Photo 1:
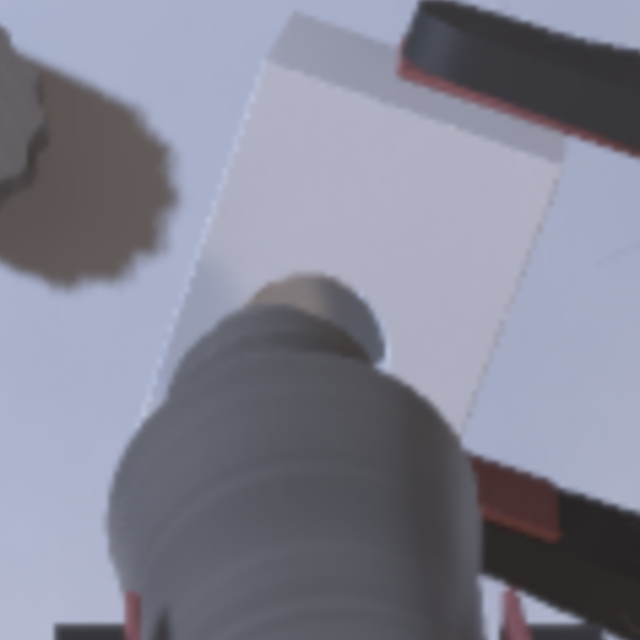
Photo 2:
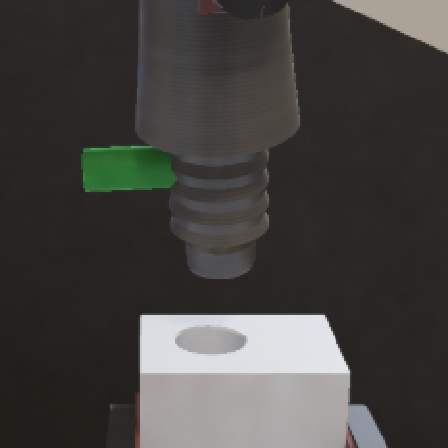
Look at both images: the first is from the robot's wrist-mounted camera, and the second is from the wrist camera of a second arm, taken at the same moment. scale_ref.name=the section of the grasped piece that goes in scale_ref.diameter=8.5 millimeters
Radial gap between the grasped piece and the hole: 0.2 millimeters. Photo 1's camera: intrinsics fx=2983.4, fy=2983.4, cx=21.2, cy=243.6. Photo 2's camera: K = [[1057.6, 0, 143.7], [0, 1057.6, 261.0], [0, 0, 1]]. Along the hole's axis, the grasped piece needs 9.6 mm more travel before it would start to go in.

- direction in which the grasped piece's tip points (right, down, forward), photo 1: [0.01, -0.38, 0.93]
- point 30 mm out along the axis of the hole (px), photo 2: (215, 100)
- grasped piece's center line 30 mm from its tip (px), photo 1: (309, 630)
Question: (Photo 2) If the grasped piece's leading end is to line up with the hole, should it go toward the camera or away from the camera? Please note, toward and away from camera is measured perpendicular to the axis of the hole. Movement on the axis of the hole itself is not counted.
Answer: toward
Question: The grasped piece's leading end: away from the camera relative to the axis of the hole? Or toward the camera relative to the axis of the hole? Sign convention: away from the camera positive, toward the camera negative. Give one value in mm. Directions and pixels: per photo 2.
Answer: 1.9
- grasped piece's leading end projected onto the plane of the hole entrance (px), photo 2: (218, 333)
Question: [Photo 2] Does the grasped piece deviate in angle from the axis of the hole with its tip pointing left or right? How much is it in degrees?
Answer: right, 3°
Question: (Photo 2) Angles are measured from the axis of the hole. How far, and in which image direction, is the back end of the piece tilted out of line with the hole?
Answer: 3° to the left
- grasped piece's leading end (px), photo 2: (220, 262)
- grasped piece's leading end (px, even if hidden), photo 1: (268, 367)
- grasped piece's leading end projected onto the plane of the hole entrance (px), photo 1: (287, 320)
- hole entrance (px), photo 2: (209, 339)
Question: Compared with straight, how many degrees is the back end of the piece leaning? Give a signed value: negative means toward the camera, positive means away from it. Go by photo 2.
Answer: -13°
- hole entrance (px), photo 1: (309, 349)
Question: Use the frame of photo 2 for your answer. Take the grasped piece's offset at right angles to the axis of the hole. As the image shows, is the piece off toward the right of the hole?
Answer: Yes
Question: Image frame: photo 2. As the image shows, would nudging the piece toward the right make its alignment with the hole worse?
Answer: Yes
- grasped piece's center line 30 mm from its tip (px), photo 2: (214, 27)
